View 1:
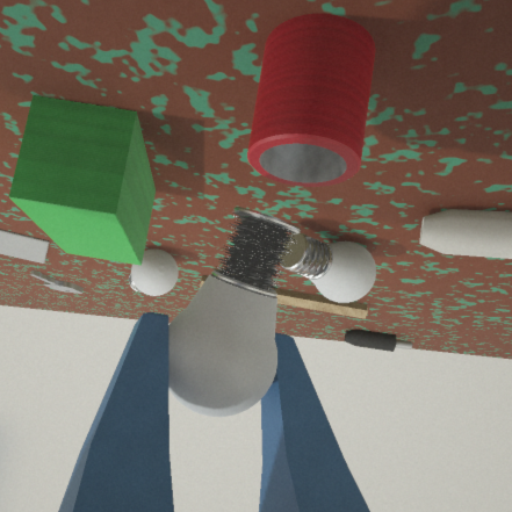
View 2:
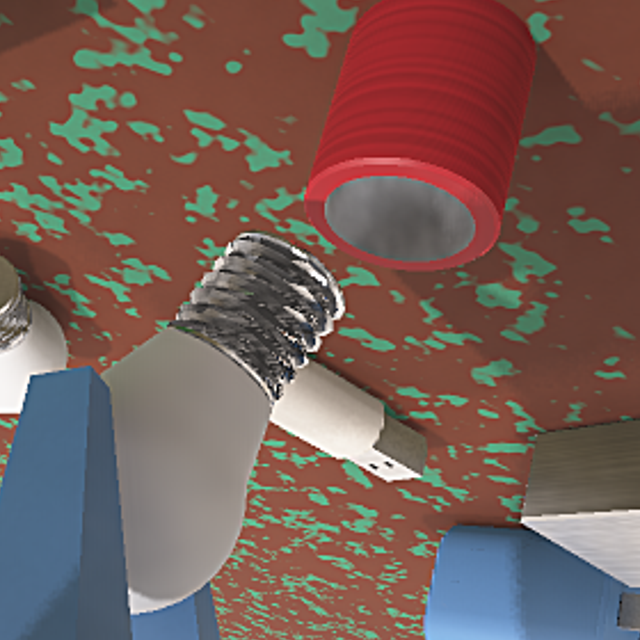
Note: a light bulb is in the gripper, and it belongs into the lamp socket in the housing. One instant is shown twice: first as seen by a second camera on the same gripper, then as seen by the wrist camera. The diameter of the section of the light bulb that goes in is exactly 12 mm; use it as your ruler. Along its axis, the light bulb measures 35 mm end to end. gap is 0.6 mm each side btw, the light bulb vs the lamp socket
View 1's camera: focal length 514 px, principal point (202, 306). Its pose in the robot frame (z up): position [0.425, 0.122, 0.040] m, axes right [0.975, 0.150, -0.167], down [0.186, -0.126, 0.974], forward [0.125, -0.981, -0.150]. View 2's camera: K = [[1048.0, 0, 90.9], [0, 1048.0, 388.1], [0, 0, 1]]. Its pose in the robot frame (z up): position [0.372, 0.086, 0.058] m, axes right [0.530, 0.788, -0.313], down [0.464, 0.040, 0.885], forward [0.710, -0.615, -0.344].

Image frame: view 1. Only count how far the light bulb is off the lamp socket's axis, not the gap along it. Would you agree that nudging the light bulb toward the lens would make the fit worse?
No
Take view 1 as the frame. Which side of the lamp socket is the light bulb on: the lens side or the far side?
the far side
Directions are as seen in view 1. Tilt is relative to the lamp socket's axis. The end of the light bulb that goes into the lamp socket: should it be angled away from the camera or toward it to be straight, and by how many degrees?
Away from the camera, 16°
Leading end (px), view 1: (268, 217)
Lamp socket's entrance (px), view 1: (302, 164)
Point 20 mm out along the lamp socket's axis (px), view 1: (283, 292)
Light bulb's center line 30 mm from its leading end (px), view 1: (208, 384)
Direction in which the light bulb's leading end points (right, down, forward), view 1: [0.32, -0.94, -0.14]
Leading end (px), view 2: (290, 272)
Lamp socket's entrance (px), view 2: (397, 221)
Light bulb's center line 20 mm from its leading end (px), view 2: (159, 446)
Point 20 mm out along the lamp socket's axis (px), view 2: (345, 423)
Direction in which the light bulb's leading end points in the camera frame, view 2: [0.60, -0.77, 0.23]
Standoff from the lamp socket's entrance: 6.5 mm
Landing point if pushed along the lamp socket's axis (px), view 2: (308, 212)
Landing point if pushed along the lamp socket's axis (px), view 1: (273, 180)
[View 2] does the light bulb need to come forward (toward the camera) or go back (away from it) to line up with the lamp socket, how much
forward, 1.8 mm
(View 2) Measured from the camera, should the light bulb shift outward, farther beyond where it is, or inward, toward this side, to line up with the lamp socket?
Inward
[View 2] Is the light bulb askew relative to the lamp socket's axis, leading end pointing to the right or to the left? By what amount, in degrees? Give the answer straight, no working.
Right, 19°
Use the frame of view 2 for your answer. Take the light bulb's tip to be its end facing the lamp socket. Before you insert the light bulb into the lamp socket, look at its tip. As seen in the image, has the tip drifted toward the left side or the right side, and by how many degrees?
The right side, 19 degrees
